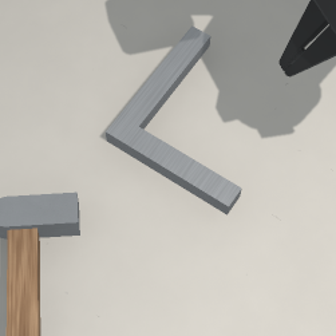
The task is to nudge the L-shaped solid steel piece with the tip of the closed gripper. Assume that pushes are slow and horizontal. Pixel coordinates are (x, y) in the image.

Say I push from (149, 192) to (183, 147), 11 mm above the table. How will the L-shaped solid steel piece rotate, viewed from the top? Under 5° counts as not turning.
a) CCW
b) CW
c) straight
a
